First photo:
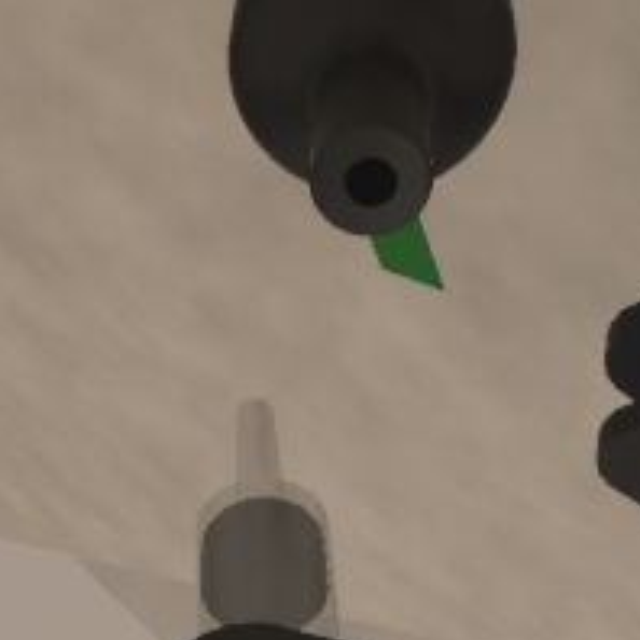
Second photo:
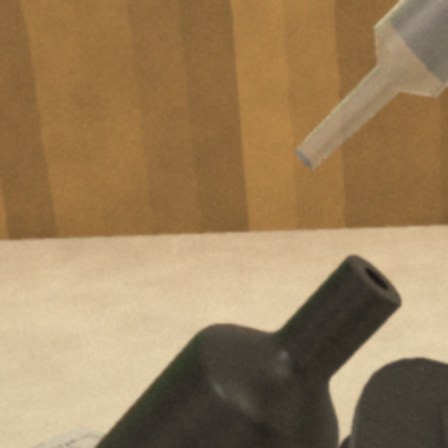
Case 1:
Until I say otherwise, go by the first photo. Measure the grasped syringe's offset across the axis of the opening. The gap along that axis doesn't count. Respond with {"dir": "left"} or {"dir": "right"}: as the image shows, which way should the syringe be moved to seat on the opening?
{"dir": "right"}
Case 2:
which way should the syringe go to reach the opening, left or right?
right
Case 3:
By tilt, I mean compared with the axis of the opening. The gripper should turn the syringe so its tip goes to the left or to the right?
So the tip goes to the right.
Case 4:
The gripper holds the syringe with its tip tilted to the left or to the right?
The tip is tilted to the left.
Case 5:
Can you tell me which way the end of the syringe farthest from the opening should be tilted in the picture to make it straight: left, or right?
Left
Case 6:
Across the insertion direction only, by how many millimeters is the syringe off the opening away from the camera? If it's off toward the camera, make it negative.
+20 mm
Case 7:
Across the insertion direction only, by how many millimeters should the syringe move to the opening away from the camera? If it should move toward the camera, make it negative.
-20 mm
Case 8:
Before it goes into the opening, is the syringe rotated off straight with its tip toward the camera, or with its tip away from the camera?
It's rotated with its tip away from the camera.
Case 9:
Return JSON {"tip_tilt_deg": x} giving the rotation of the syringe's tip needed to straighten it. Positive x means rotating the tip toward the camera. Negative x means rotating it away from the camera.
{"tip_tilt_deg": 2}
